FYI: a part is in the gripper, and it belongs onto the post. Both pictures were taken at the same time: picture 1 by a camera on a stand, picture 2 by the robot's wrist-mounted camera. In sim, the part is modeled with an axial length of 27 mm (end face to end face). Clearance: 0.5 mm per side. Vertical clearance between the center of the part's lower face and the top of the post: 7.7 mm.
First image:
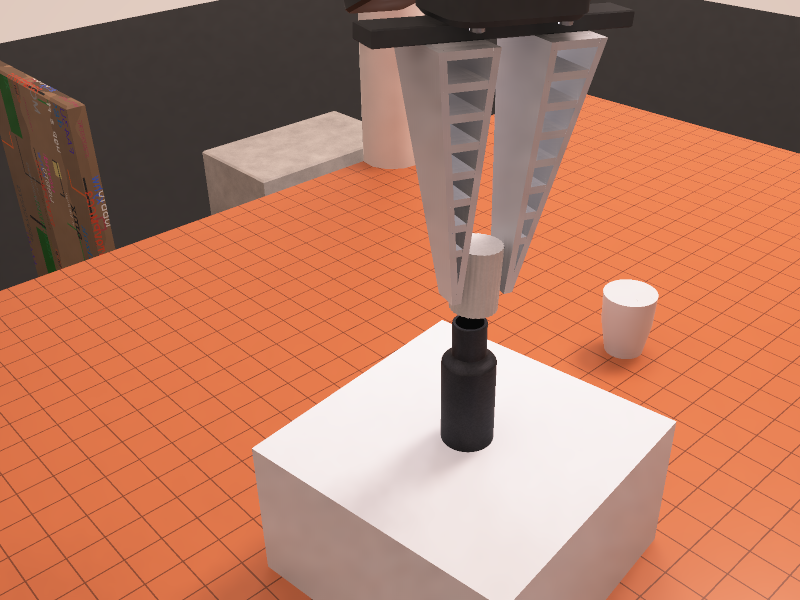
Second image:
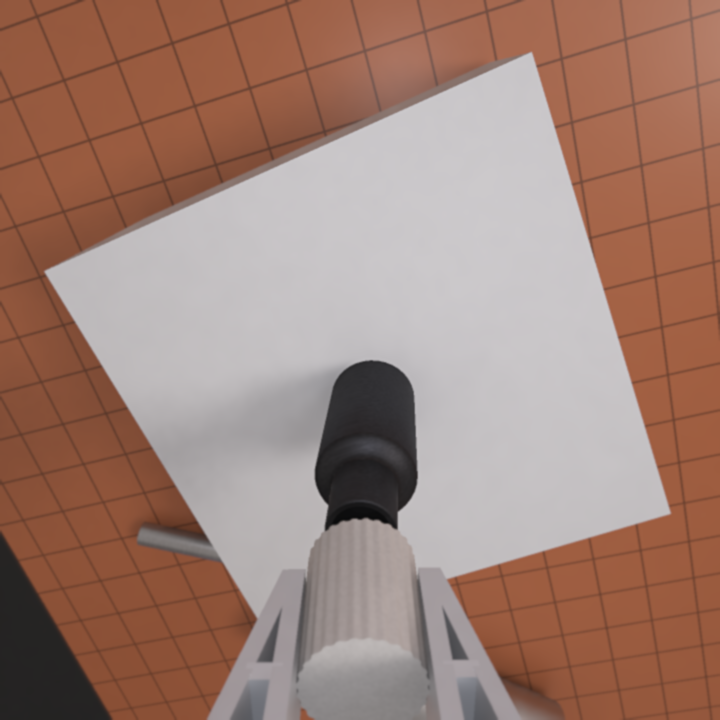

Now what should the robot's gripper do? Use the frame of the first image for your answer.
Swing the part's rear end 3 deg left, pivoting on its leading end. Move the part 1.0 mm left and 0.6 mm farther from the camera. Then push it straight on.
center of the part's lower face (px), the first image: (473, 306)
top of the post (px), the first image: (470, 321)
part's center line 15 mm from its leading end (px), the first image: (476, 273)
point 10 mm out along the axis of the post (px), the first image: (470, 300)
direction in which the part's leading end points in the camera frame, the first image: [-0.04, 0.87, 0.50]
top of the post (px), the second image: (360, 531)
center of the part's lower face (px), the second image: (361, 562)
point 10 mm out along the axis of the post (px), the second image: (357, 566)
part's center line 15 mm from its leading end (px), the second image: (362, 624)
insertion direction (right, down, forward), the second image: [0.06, -0.39, 0.92]
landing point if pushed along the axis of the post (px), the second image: (363, 536)
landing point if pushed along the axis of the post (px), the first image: (472, 322)
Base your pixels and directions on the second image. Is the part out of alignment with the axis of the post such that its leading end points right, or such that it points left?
left
